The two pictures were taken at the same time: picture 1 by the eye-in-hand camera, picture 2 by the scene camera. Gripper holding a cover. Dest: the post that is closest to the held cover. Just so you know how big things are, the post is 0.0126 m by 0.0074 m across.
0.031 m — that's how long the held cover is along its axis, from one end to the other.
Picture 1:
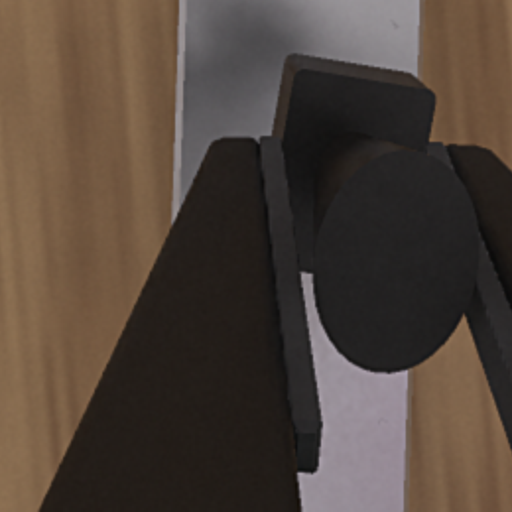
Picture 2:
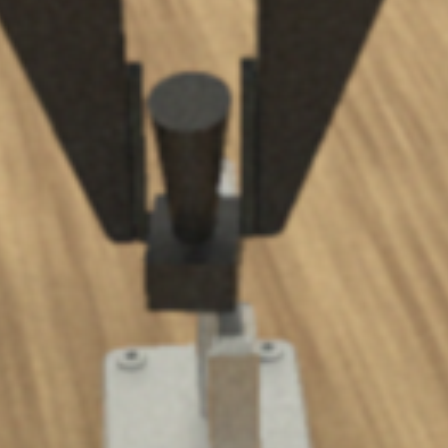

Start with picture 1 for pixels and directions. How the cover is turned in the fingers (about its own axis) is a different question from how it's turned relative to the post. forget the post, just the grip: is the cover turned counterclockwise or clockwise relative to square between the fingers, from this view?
clockwise

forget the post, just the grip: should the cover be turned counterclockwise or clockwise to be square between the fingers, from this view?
counterclockwise

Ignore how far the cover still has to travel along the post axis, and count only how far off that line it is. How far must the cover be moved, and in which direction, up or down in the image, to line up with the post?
11 mm down

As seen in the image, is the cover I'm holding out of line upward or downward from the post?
upward

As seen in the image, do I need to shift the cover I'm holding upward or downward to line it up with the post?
downward

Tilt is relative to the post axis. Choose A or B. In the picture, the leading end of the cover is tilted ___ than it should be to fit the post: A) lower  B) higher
B

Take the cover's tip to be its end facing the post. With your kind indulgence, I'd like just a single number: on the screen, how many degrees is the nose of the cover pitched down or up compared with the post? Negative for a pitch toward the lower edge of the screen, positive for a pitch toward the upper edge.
+3°

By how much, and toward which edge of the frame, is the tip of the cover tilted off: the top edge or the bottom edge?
3° toward the top edge

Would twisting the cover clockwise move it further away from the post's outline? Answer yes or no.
Yes

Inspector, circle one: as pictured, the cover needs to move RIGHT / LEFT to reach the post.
Right

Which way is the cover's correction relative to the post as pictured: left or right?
Right
